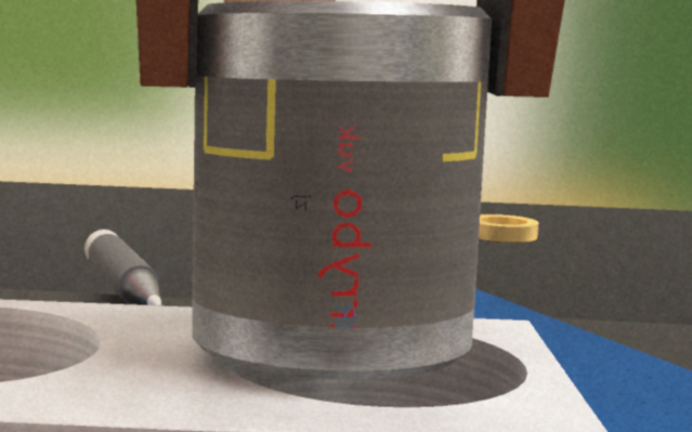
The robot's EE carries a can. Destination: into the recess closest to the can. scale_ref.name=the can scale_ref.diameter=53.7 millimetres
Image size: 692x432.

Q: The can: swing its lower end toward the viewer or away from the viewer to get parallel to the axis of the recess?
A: away
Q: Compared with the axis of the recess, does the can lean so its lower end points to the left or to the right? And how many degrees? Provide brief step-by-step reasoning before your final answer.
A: Lower end at (330, 346)
50 mm back along its center line: (339, 83)
If it were straight, that would be at (343, 84)
The difference has a component of 3.9 px to the left
At about 5.44 px/mm, that's 3.9 / 5.44 = 0.7 mm
Its top leans asin(0.7 / 50) = 1° that way, so its lower end points to the right
Final answer: right, 1 degree
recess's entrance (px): (373, 359)
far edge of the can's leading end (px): (333, 320)
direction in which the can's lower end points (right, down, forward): [-0.02, 0.98, 0.21]
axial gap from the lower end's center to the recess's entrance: 2.4 mm
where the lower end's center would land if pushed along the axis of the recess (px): (329, 358)
